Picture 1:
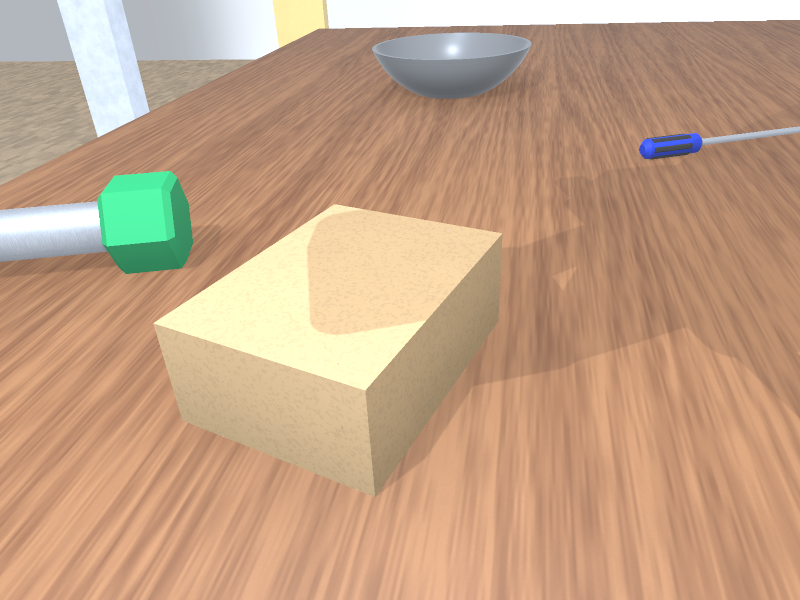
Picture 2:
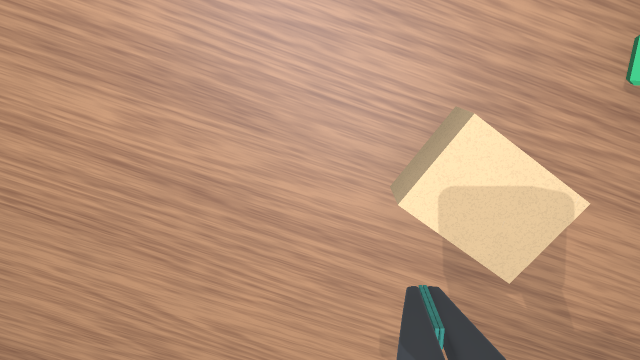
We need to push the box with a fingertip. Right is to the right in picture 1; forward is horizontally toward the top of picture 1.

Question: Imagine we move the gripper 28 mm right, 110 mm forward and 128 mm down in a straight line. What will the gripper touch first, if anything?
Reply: Nothing
